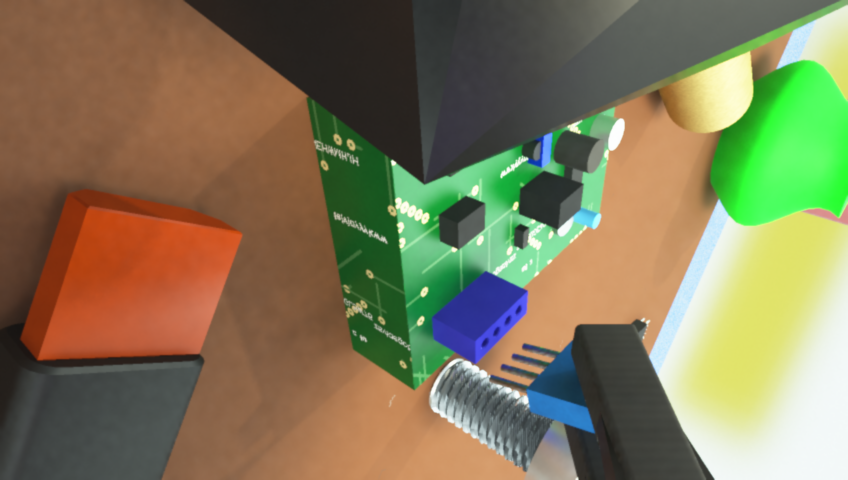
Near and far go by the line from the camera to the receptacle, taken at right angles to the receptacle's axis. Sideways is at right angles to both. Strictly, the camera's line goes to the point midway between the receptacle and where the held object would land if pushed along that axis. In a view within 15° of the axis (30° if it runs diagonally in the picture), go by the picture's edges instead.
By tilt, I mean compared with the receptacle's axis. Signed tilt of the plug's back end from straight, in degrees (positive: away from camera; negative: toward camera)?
-12°
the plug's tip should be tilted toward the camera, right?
yes
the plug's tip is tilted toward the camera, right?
no
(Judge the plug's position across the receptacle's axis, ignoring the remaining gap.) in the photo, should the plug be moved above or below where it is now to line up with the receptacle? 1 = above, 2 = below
1
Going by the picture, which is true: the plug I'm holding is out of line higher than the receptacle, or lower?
lower
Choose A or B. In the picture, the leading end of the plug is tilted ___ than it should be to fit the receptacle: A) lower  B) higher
A
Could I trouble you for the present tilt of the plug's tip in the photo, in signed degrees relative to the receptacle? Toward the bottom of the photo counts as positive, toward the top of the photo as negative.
+12°
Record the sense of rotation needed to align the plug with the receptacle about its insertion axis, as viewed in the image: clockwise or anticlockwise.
anticlockwise
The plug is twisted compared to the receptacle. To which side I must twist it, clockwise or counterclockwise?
Counterclockwise
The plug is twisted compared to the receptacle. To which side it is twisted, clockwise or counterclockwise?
Clockwise
